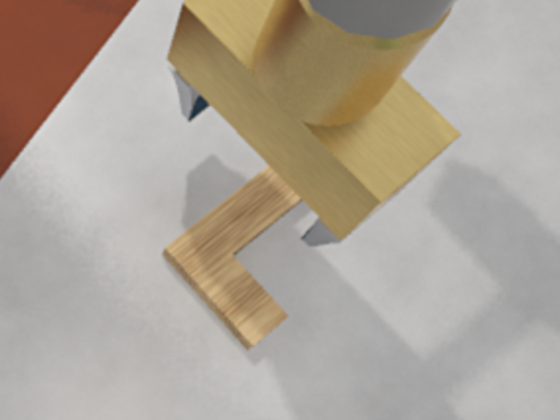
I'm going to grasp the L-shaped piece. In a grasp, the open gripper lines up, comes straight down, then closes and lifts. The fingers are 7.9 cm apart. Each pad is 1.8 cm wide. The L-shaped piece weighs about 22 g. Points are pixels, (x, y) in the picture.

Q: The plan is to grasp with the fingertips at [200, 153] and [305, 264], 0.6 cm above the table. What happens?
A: It's held firmly, and lifts cleanly.
